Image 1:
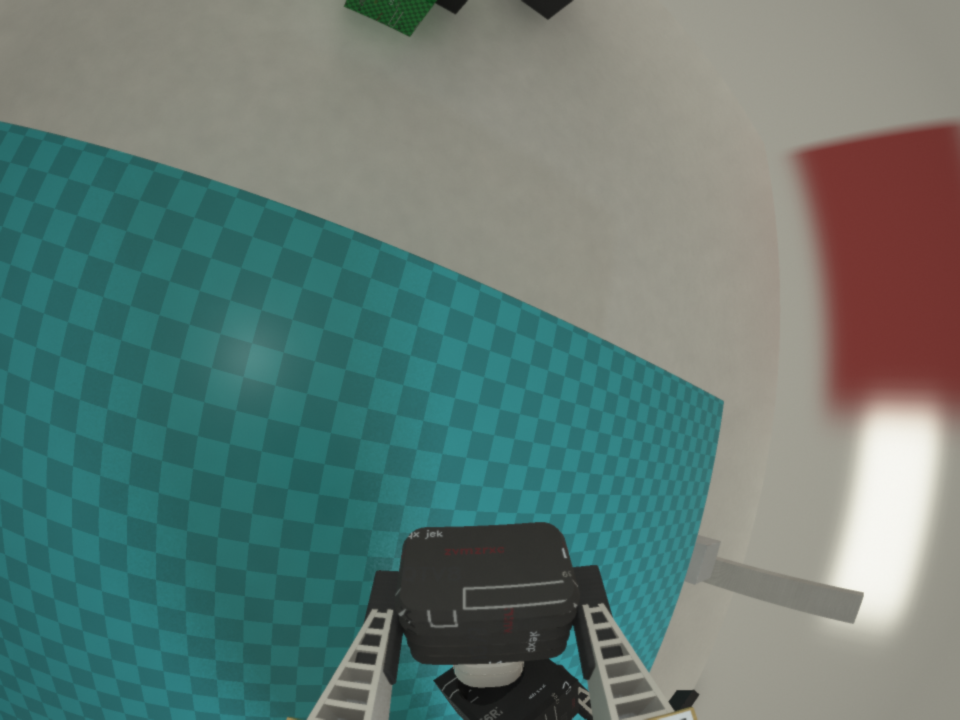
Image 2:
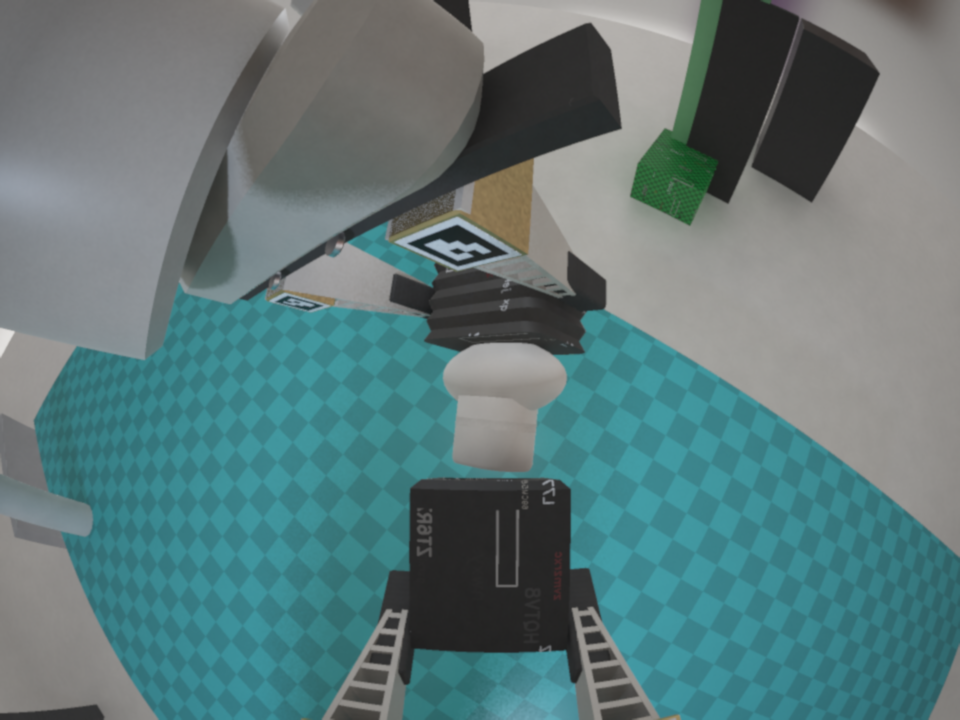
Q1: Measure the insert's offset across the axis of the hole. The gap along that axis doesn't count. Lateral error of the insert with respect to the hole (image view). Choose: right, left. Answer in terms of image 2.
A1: Right

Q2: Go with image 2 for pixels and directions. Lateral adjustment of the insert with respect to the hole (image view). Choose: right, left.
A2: Left

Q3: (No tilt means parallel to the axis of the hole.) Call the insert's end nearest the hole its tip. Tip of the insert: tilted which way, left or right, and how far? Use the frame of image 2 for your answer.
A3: 5° to the left

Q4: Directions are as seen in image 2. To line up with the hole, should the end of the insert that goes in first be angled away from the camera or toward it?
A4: toward

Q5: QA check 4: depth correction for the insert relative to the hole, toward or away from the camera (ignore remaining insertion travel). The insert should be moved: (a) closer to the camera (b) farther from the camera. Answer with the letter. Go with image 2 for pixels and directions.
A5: a

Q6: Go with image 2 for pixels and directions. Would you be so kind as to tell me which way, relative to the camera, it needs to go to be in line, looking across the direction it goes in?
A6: Toward the camera

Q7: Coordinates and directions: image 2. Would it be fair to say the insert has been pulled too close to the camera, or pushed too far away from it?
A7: pushed
